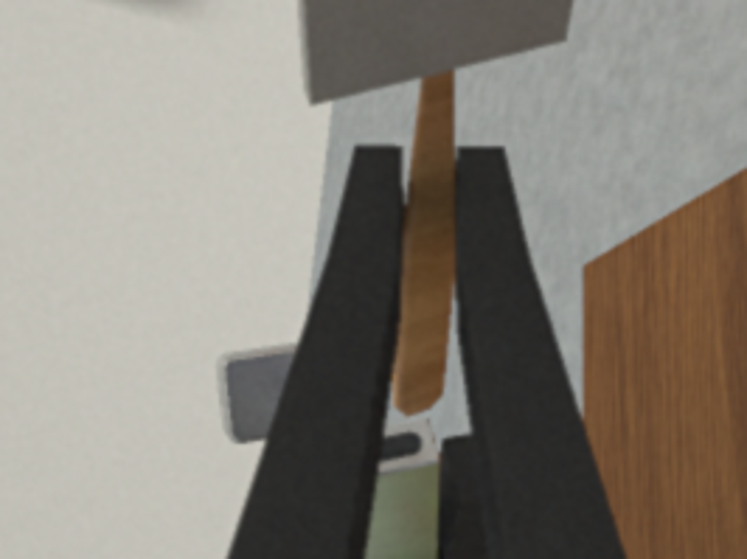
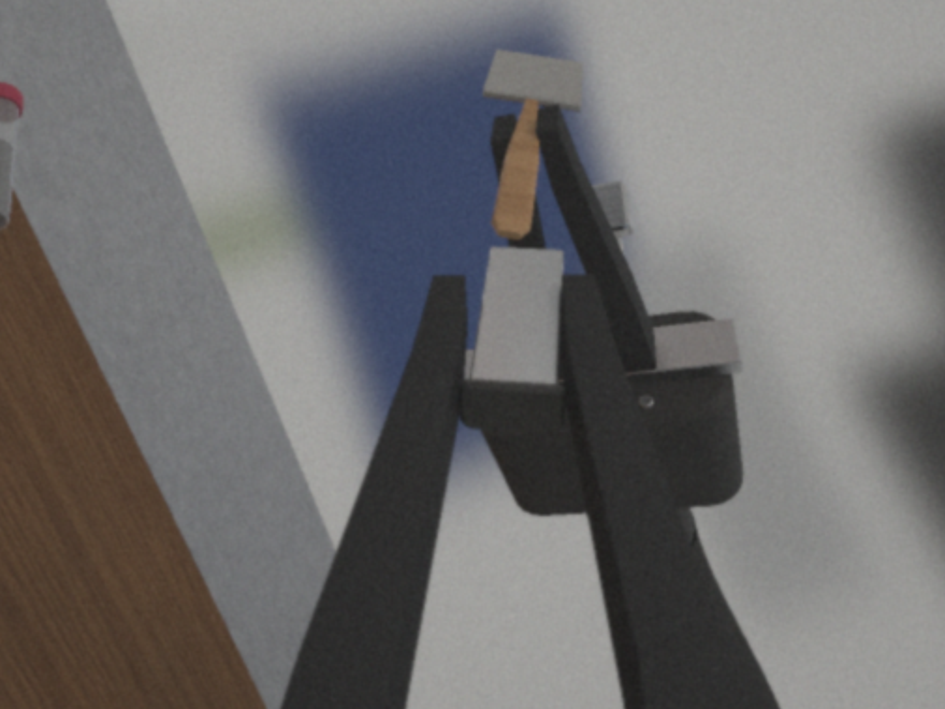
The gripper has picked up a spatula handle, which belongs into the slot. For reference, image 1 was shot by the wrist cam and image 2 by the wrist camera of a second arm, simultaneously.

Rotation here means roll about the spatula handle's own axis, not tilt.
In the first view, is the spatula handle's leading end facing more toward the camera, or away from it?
away
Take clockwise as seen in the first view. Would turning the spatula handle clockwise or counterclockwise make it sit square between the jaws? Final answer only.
clockwise
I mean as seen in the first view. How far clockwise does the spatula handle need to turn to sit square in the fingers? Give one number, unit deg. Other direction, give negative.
22
